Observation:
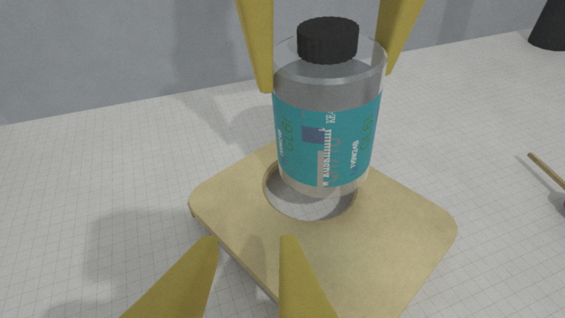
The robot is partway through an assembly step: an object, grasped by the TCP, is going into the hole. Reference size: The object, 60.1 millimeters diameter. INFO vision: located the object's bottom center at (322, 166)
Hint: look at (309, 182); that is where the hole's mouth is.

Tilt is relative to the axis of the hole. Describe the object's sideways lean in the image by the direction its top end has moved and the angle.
Left, 3.4°
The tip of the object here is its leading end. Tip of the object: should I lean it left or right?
Left.
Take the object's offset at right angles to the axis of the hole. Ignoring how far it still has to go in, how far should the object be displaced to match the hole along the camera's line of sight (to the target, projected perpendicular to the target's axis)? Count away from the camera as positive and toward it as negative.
-3 mm
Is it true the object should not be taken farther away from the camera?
Yes
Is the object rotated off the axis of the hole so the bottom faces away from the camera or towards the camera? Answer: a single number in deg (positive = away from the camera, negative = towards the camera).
1.5
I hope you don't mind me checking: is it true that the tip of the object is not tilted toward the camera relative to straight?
Yes
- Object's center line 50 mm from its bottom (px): (325, 104)
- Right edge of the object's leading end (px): (365, 169)
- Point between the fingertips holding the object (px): (324, 79)
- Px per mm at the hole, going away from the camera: 1.0
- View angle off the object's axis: 45.8°
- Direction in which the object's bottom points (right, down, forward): [0.06, 0.73, 0.68]
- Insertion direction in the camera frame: [0.00, 0.75, 0.67]
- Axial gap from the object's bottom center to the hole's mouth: 14 mm
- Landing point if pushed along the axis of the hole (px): (321, 181)
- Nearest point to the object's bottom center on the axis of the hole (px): (310, 168)
